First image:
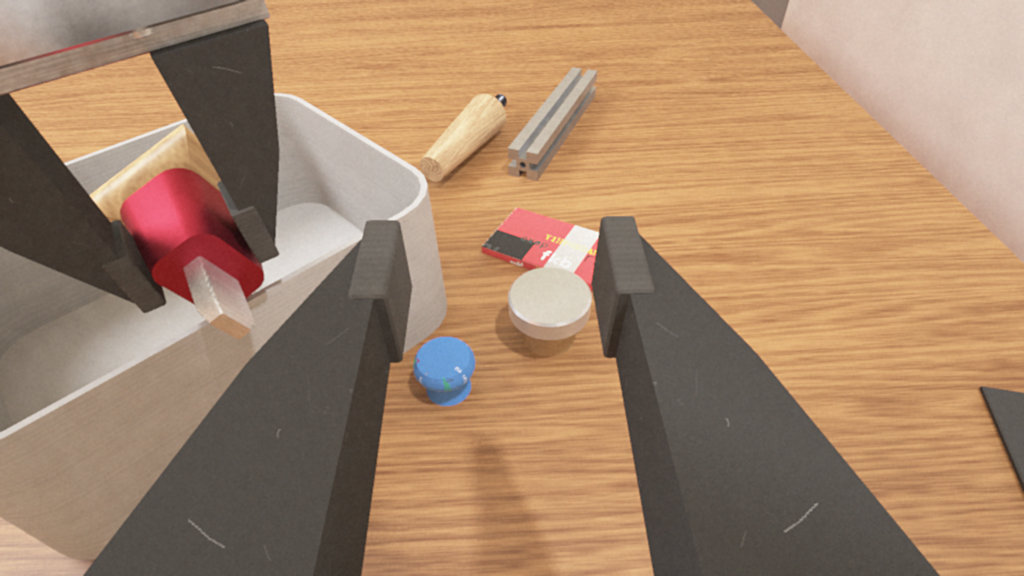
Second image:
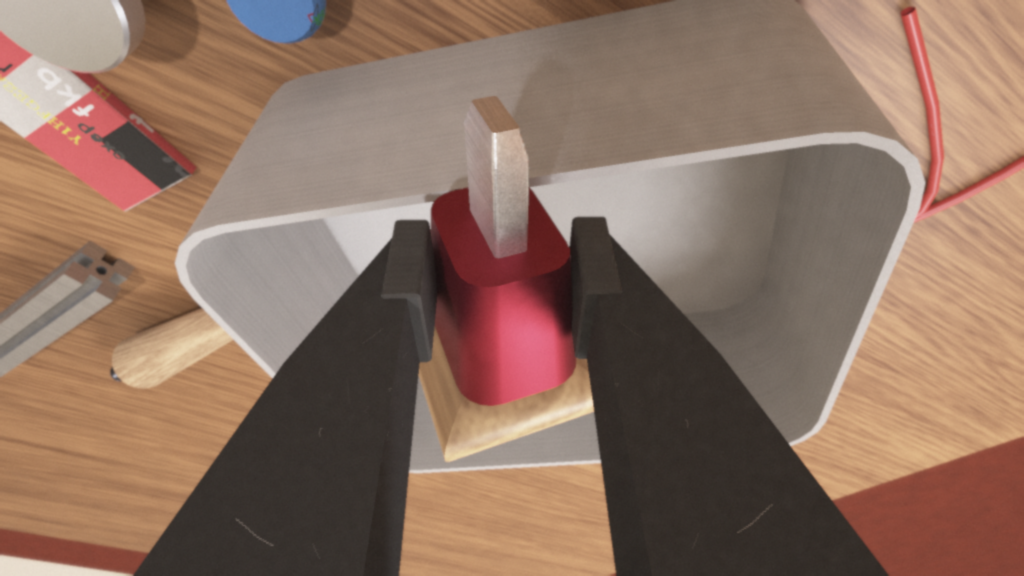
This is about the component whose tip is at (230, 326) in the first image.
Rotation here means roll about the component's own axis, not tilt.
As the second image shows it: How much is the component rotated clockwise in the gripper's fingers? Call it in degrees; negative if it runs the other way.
-19
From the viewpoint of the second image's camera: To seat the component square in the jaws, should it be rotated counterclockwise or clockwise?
Clockwise
